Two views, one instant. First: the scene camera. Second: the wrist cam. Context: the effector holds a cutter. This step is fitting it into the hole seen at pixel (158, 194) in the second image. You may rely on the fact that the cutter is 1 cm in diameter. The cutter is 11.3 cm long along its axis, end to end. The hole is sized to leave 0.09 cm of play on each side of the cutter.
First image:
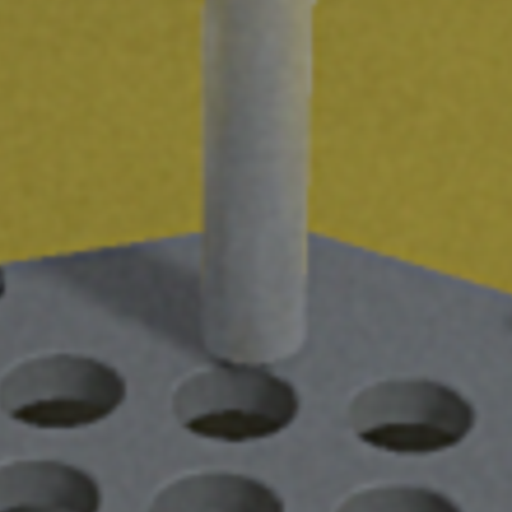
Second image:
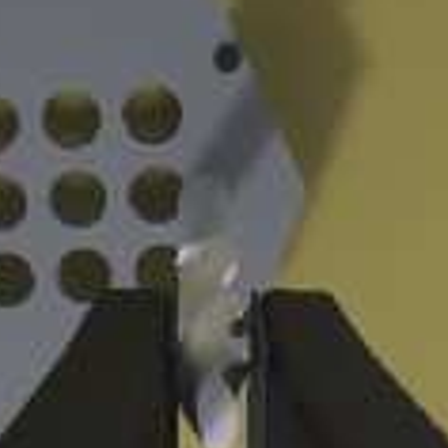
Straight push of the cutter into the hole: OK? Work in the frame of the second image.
No. Shift the cutter 9 mm left. Then push it straight in.
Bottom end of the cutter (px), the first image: (252, 342)
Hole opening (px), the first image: (234, 400)
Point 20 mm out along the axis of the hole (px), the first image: (236, 223)
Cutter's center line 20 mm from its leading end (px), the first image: (255, 167)
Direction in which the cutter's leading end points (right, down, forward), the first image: [-0.02, 0.87, 0.50]
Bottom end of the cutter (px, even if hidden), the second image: (203, 196)
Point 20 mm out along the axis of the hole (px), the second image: (155, 217)
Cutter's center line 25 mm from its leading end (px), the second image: (205, 225)
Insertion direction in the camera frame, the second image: [0.00, -0.29, 0.96]
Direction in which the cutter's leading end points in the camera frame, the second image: [0.00, -0.29, 0.96]
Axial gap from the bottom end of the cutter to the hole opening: 0 mm
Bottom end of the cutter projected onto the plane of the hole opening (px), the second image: (203, 196)
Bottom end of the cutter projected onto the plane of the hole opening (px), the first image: (252, 343)
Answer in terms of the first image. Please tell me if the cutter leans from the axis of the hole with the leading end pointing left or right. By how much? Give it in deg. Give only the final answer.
0 deg
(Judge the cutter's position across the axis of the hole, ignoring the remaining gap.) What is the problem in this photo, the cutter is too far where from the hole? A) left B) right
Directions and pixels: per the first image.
B
